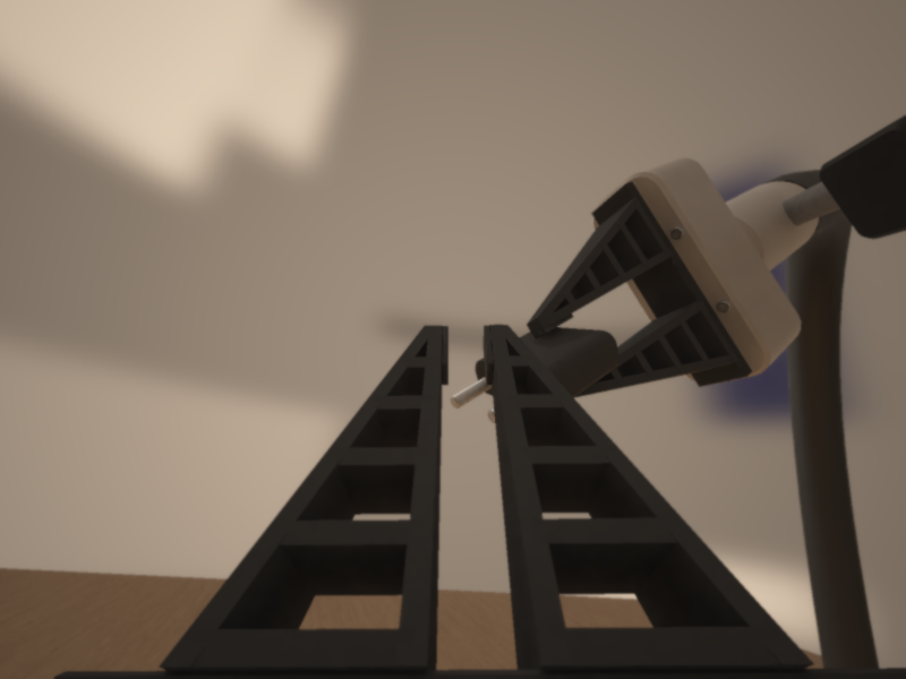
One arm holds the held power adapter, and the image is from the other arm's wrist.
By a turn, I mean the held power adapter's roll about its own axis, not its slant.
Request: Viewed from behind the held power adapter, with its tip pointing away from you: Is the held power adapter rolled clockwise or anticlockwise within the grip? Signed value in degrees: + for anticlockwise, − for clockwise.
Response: 25

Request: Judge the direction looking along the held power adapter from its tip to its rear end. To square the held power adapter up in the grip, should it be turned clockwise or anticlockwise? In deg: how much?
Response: 25° anticlockwise

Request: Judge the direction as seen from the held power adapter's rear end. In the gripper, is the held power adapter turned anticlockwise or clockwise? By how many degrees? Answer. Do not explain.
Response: 25° anticlockwise
